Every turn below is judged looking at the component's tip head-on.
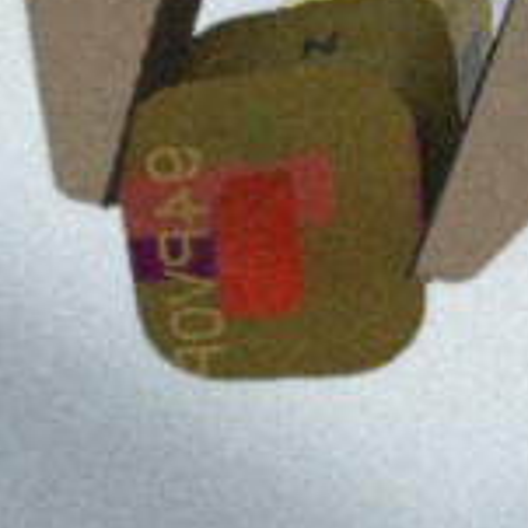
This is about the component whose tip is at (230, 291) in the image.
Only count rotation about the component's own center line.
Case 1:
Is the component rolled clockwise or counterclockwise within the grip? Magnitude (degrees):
counterclockwise, 20°

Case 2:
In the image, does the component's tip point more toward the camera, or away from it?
toward

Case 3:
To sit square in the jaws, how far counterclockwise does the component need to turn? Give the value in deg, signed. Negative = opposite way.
-20
